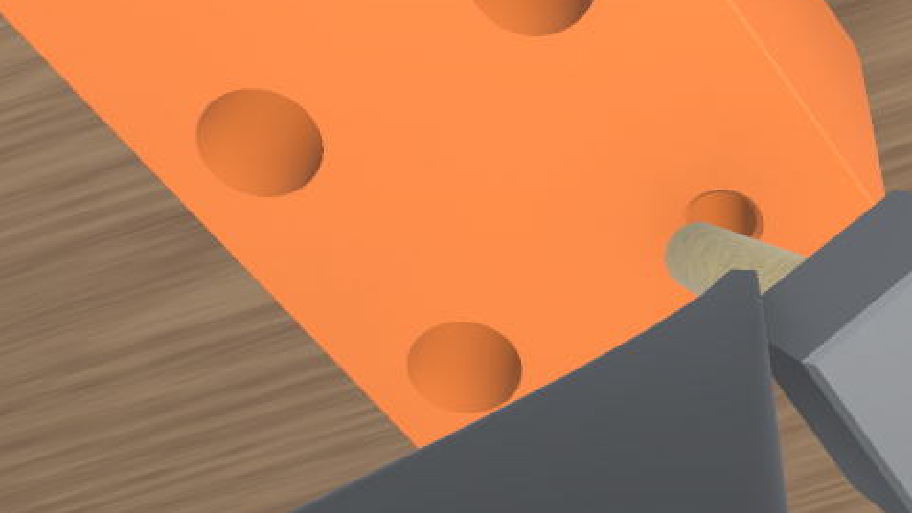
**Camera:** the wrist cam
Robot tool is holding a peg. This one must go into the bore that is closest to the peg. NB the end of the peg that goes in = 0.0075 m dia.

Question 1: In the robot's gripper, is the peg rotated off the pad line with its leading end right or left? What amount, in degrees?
Left, 12°
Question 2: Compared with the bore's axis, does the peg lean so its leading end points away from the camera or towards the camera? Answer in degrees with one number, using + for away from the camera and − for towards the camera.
28
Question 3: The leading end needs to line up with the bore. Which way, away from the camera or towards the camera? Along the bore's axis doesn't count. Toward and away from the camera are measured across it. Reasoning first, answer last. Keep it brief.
Leading end at (698, 255), bore at (721, 225)
Gap along the axis ≈ 4.3 mm
Pushed straight in, it lands at (699, 234)
Its miss has a component of 9.9 px away from the camera
Scale that way ≈ 7.46 px/mm
Offset = 9.9 / 7.46 = 1.3 mm
Final answer: Towards
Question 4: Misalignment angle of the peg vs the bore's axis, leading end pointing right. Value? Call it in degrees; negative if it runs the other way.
-12
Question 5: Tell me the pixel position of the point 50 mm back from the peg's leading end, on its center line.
(830, 316)
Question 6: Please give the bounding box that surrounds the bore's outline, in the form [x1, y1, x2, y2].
[687, 195, 756, 254]
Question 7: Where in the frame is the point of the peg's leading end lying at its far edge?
(701, 289)
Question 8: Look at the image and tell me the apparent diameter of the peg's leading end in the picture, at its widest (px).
68 px
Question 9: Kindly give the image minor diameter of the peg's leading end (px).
65 px
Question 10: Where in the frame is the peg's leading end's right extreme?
(731, 255)
